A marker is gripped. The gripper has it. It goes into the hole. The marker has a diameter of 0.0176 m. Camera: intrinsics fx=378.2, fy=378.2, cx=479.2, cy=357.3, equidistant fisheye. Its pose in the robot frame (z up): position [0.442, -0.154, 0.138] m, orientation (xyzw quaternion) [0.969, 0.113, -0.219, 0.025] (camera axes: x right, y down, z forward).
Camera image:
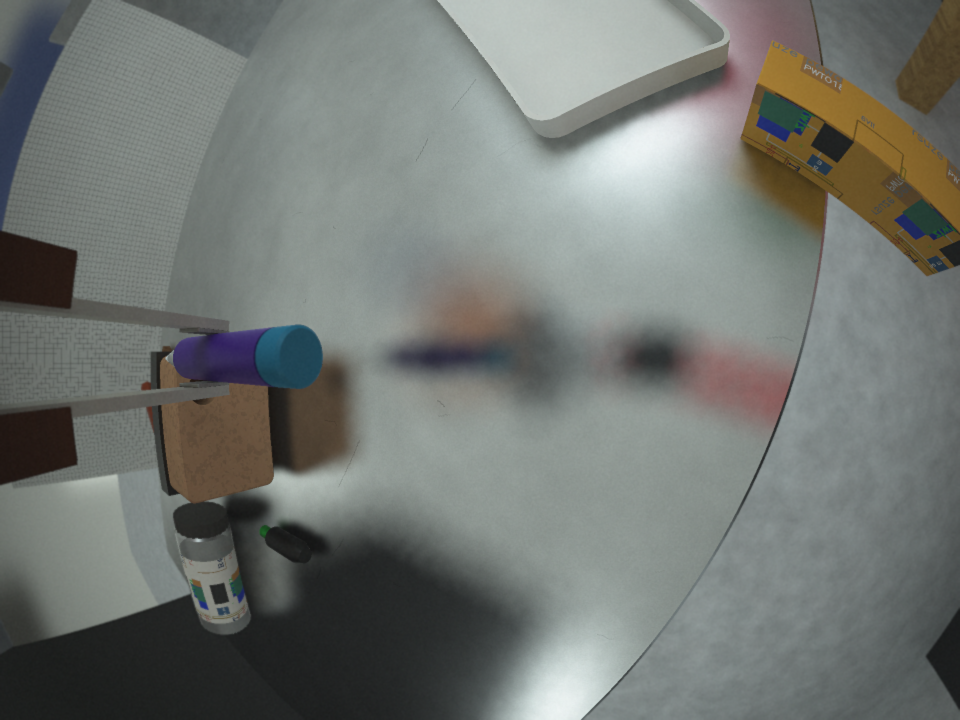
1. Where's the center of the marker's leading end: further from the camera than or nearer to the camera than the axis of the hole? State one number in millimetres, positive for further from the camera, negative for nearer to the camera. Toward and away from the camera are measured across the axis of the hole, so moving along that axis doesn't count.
-24
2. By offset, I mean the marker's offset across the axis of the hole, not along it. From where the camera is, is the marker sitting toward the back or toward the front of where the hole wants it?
front
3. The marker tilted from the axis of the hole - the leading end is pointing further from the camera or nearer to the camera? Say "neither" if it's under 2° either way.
neither
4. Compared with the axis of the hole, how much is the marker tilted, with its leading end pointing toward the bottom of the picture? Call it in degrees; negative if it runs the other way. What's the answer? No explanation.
0
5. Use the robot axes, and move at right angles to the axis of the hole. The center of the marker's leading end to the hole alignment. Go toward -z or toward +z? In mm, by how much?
23 mm -z
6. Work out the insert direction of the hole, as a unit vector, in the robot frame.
[-0.97, -0.23, 0.00]
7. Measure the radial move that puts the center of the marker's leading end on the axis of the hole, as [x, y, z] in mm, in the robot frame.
[3.7, -15.5, -22.6]
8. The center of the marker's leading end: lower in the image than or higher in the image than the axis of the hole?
Higher
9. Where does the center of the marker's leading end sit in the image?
[166, 358]
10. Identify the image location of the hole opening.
[203, 388]
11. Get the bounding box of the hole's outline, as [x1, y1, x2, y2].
[188, 371, 217, 405]
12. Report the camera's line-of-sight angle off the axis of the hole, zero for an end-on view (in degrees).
23
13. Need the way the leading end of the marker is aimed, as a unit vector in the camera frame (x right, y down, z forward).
[-0.91, 0.01, 0.41]
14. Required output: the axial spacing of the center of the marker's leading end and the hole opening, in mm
3
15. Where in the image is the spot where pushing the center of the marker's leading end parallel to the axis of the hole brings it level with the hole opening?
[165, 358]
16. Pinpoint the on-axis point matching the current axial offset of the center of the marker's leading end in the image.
[204, 388]
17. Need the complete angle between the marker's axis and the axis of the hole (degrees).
1
